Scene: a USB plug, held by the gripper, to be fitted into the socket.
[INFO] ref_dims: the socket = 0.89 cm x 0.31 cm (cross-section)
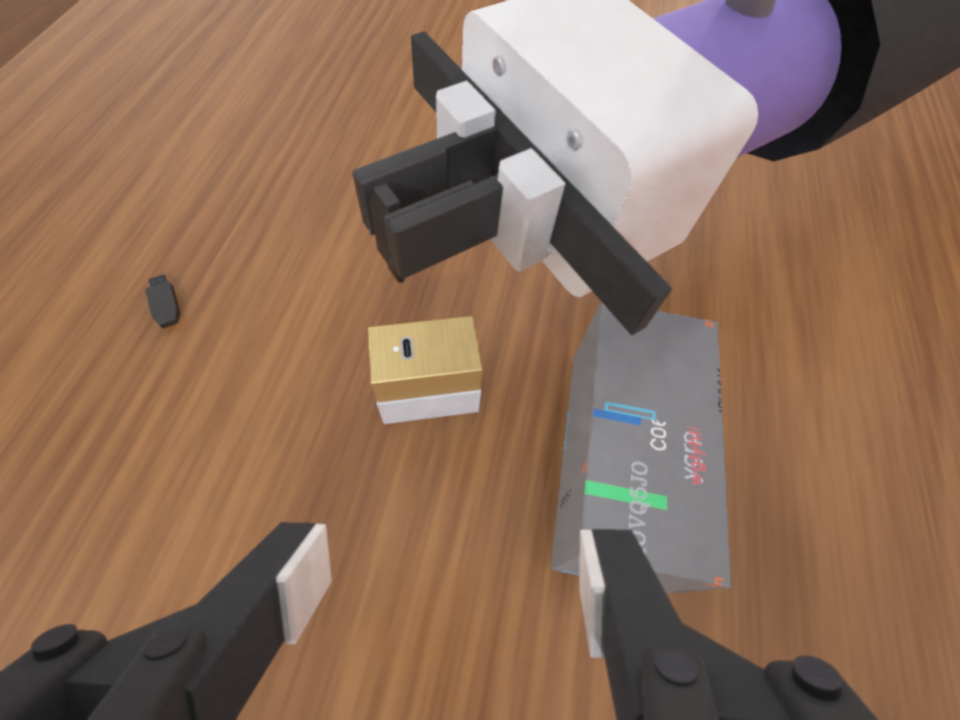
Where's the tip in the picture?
(396, 273)
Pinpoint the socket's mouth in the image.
(407, 348)
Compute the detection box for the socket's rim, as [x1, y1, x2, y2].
[402, 338, 411, 357]
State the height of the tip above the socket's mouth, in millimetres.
51.4
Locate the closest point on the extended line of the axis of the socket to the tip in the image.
(393, 269)
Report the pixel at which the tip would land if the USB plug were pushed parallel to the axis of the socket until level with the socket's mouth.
(409, 351)
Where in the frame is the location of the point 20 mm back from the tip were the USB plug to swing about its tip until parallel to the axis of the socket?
(389, 229)
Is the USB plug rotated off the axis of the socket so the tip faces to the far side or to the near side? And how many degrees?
2 degrees to the near side
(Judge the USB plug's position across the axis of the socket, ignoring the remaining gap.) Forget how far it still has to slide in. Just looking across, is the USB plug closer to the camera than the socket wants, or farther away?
closer
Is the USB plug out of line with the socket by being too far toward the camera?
Yes
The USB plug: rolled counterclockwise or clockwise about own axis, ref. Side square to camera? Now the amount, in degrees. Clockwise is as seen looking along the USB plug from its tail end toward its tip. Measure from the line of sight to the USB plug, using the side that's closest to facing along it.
22 degrees counterclockwise
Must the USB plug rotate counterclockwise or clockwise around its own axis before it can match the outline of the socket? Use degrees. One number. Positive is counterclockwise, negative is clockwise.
-24
